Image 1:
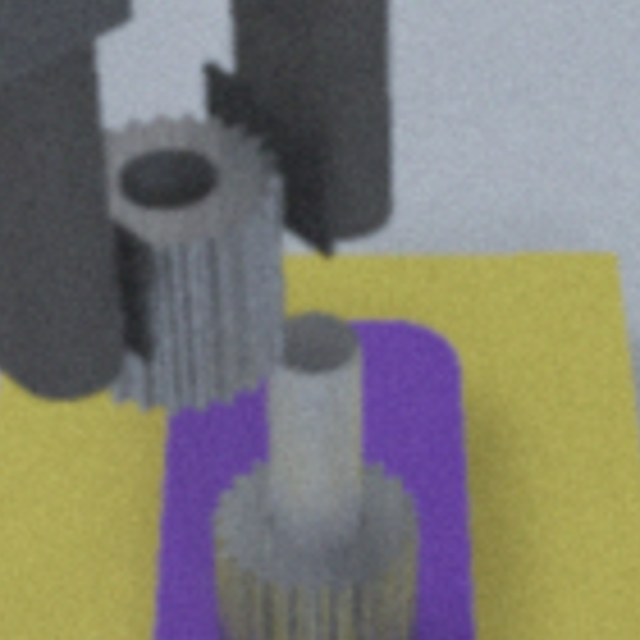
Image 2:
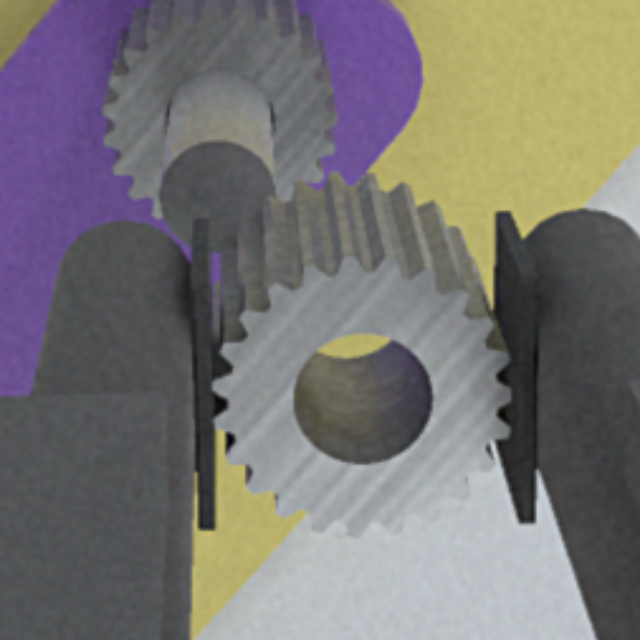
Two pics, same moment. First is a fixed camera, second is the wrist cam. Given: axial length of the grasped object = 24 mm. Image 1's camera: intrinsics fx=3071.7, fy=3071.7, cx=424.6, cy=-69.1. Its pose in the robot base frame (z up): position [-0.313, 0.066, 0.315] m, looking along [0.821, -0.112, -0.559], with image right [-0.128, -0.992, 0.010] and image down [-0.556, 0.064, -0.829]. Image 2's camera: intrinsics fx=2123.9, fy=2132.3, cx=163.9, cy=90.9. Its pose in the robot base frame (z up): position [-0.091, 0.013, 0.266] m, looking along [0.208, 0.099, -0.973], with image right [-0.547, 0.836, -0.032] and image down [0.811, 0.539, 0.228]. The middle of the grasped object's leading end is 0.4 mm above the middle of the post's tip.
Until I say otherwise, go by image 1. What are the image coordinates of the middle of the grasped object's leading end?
(179, 341)
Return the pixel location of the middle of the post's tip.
(313, 342)
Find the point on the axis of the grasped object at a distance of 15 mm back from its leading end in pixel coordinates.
(172, 240)
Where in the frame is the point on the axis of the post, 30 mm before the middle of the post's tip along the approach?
(310, 137)
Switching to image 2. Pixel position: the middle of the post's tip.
(217, 197)
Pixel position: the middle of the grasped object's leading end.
(346, 299)
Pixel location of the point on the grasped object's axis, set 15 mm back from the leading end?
(356, 359)
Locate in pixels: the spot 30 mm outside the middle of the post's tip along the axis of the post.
(215, 302)
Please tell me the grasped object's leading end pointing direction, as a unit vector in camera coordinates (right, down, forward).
[0.03, -0.25, 0.97]
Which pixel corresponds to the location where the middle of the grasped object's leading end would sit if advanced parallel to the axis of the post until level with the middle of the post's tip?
(346, 297)
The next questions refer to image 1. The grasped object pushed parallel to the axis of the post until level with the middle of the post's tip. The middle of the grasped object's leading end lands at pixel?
(179, 344)
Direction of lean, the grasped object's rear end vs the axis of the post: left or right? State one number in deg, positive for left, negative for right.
1.2
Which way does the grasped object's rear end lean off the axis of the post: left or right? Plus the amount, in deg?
1.2° left
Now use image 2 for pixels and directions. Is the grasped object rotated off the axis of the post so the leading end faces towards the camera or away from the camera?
towards
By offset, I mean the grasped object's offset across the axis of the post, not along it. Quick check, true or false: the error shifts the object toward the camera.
False
